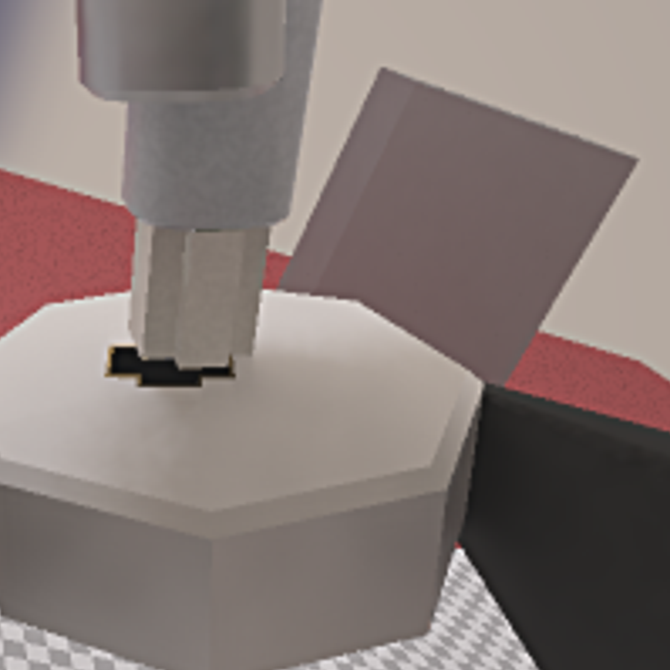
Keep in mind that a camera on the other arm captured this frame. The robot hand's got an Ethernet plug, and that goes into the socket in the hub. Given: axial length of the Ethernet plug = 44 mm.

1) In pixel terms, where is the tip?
(188, 343)
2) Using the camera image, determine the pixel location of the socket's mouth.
(169, 360)
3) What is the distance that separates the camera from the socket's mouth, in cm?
10.7 cm
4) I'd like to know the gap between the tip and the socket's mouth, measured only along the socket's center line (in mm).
2.0
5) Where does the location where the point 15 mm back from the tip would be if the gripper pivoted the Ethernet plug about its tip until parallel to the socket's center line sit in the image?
(189, 205)
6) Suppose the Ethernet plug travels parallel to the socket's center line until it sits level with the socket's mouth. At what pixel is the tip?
(188, 360)
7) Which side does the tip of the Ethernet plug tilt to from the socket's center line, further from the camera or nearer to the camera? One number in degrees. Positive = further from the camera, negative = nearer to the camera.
3
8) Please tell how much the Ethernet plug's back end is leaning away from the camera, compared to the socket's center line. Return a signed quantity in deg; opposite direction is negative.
-3
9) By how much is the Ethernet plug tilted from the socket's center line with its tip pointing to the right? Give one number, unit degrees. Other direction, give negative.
-5
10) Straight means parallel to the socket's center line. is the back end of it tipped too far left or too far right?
right
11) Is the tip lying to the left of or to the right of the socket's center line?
right
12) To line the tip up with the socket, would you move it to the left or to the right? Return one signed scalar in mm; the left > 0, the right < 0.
2.0
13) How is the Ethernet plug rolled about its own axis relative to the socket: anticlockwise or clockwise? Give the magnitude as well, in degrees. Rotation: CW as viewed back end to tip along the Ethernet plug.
14 degrees anticlockwise
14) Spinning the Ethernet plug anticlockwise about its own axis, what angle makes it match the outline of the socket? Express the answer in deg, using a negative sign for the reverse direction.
-14
